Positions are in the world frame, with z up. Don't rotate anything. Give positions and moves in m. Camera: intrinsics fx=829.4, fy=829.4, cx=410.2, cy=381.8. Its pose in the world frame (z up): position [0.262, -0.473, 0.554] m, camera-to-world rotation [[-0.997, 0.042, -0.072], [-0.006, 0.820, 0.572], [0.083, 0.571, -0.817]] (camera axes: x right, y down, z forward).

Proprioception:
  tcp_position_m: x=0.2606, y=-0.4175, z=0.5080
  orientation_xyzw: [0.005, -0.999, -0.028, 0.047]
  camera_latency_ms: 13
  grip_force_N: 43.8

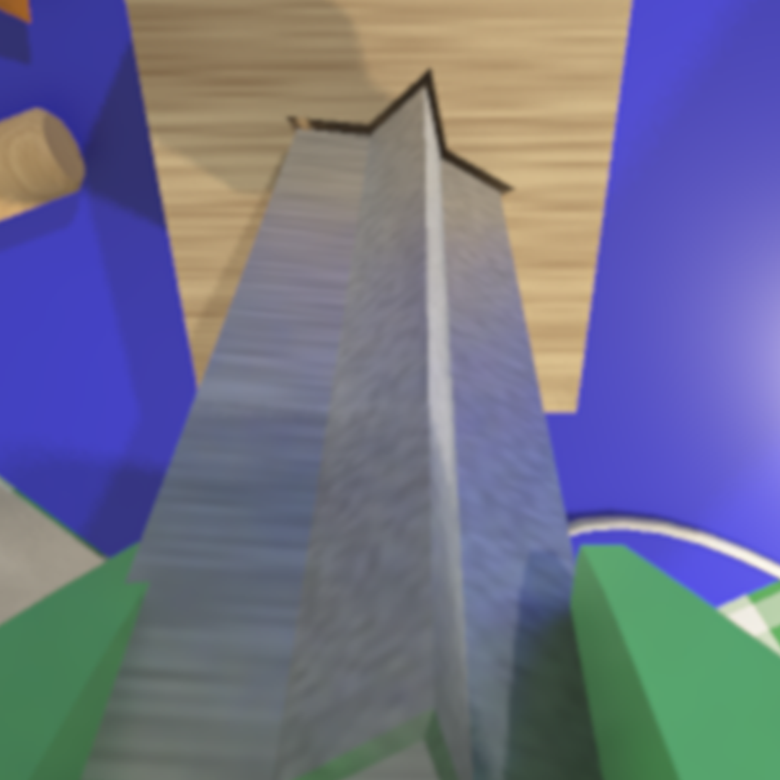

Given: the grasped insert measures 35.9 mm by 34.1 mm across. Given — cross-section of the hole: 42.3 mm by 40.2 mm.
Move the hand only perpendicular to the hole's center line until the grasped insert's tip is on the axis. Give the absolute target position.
x=0.2605, y=-0.4160, z=0.5080
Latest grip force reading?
43.8 N
